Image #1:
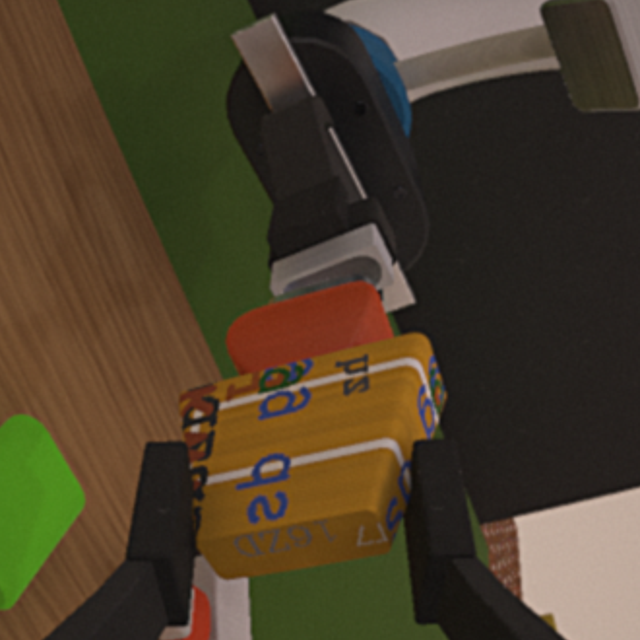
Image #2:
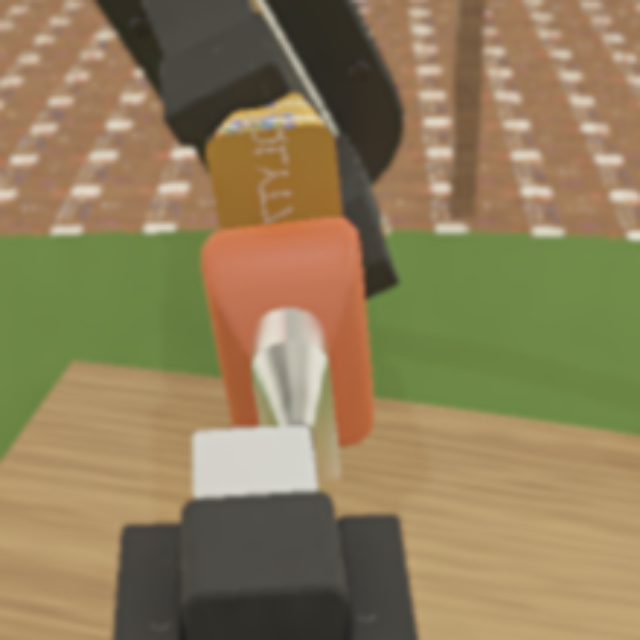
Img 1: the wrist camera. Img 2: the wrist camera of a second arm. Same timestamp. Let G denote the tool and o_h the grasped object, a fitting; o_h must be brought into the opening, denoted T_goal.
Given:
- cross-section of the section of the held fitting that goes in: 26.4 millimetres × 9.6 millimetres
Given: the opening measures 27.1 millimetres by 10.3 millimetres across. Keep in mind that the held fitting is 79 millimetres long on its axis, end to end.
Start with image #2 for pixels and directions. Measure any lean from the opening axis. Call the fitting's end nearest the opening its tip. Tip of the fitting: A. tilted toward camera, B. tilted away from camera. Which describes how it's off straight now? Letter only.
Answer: A
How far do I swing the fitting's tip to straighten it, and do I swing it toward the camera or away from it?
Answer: 1.9°, away from the camera
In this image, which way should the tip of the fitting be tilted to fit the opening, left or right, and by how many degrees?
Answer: Right, 2.4 degrees
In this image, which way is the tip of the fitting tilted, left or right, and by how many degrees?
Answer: Left, 2.4 degrees
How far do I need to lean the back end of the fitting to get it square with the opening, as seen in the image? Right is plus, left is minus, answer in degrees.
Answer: -2.4°
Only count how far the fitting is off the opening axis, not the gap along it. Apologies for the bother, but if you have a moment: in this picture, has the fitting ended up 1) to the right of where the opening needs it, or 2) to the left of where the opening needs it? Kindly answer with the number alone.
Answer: 1
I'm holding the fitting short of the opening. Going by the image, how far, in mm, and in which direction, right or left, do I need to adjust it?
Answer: 6 mm, left
